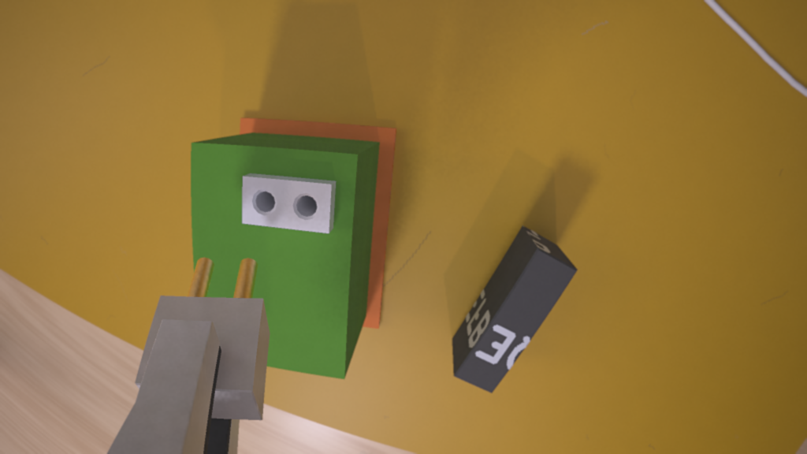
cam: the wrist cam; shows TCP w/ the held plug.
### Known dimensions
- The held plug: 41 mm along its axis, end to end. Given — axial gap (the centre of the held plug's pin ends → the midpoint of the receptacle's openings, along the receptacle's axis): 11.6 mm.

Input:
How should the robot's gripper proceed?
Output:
Tilt the held plug's rear end 10.1° to the left and 25.3° toward the top of the picture, pivoting on its tip. Shift the held plug 13.5 mm to the right and 13.7 mm toward the top of the picture. Then push it straight in.
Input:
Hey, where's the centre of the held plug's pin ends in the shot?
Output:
x=227, y=264
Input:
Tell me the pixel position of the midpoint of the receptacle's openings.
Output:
x=284, y=204
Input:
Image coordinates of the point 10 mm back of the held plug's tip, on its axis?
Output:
x=220, y=292
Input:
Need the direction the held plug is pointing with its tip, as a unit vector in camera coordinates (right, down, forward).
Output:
[-0.11, -0.64, 0.76]
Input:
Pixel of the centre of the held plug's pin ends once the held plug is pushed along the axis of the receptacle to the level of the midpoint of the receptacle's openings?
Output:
x=244, y=251
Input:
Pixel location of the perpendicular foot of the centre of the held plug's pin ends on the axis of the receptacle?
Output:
x=269, y=214
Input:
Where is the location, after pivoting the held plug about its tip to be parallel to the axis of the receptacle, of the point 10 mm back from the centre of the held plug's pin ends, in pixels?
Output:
x=210, y=277
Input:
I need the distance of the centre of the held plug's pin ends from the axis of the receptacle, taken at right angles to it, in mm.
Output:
19.2 mm
